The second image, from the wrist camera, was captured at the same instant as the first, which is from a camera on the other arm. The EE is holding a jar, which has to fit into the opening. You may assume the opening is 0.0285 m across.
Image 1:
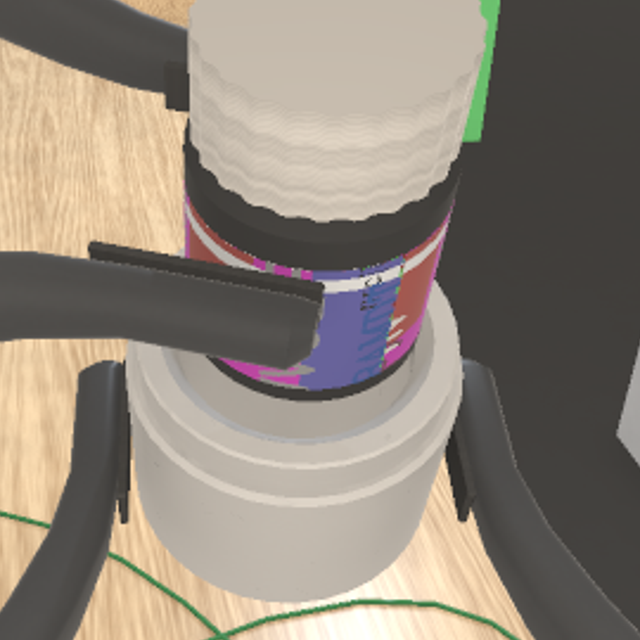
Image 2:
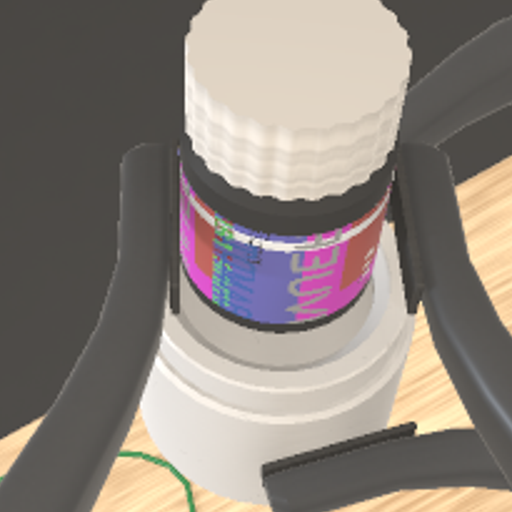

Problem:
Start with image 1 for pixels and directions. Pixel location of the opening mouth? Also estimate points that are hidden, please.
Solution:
(295, 328)
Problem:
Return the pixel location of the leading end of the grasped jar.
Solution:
(301, 316)
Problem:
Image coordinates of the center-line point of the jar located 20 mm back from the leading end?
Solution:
(316, 193)
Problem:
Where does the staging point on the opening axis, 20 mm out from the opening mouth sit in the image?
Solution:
(309, 208)
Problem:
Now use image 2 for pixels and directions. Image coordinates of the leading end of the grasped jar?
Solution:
(275, 258)
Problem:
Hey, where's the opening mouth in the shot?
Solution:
(275, 270)
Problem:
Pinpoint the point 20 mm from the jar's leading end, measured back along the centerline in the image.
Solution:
(285, 166)
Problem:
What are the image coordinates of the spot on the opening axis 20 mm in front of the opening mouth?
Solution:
(285, 180)
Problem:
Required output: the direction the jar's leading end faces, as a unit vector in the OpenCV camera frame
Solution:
[0.02, 0.66, 0.75]
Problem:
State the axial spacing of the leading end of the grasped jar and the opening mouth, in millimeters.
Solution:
2.2
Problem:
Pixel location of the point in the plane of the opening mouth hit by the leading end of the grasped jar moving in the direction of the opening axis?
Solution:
(274, 267)
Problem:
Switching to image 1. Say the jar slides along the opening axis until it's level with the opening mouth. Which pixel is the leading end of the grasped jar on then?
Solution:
(300, 328)
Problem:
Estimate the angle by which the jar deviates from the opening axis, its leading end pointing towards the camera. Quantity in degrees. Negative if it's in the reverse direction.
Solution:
0
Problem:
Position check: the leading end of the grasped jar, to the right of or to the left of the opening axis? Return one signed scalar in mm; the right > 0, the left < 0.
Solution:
0.5
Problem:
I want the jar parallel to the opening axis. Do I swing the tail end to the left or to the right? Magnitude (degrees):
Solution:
0°
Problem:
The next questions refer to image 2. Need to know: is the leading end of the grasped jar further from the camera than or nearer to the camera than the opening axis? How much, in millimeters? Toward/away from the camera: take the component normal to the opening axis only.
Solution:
0.5 mm further
